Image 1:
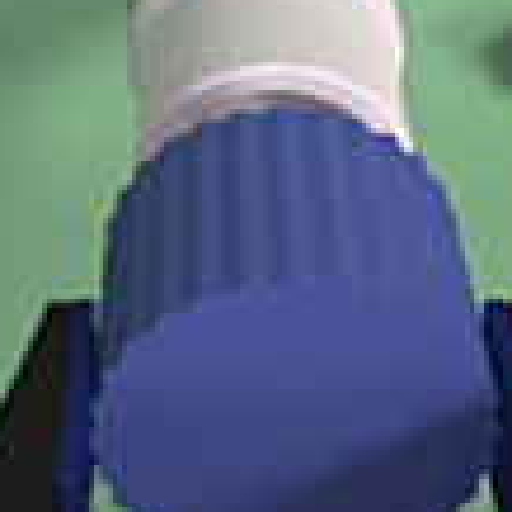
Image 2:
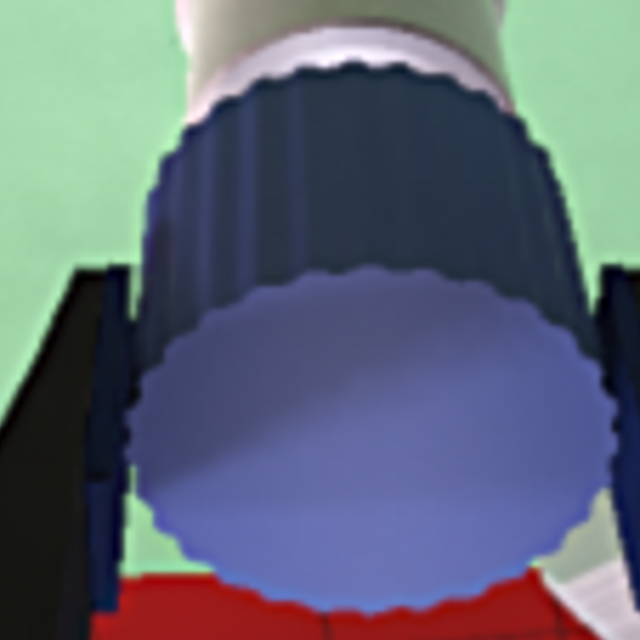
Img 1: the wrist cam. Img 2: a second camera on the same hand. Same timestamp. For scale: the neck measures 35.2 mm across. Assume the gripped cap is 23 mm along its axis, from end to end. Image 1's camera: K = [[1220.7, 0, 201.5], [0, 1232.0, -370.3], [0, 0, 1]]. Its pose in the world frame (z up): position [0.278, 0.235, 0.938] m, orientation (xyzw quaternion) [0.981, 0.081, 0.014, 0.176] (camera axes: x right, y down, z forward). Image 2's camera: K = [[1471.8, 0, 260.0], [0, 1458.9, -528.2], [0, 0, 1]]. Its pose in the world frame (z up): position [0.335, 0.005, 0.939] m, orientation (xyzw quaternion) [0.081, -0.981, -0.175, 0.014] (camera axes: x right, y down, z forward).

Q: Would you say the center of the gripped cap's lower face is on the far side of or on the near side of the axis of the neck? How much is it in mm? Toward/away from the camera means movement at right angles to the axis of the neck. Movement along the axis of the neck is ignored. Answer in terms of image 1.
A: far side, 0.5 mm

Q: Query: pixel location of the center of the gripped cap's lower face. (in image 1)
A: [281, 248]

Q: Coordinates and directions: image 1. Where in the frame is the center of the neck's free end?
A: [273, 184]

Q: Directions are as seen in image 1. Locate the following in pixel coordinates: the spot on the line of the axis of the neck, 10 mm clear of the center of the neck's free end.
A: [278, 251]

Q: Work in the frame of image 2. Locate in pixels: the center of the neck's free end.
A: [352, 157]

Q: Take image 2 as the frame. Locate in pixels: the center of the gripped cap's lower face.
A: [354, 225]

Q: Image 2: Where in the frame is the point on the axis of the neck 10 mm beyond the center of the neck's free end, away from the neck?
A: [358, 237]

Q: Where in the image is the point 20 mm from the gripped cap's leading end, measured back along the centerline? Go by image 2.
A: [368, 419]

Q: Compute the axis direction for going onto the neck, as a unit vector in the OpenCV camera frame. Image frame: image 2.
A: [0.00, -0.35, 0.94]

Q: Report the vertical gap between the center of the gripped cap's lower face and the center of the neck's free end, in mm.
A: 9.1 mm

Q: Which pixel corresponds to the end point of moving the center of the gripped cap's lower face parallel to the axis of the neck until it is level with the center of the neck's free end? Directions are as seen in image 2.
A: [349, 153]

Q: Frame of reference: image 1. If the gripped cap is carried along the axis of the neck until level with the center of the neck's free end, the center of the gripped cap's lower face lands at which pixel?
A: [276, 188]

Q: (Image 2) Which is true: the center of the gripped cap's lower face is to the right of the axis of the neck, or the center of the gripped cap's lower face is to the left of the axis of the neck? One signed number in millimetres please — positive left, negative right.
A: 0.3
